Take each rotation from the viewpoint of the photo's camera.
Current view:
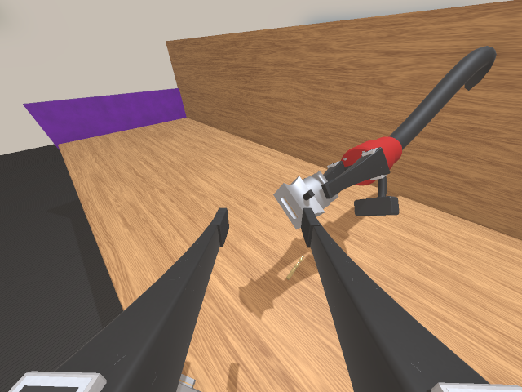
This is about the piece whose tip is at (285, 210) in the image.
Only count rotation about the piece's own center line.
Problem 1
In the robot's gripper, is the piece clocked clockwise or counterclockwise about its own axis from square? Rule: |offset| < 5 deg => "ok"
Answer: counterclockwise
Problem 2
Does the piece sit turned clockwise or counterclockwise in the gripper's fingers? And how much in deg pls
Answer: counterclockwise, 19 deg
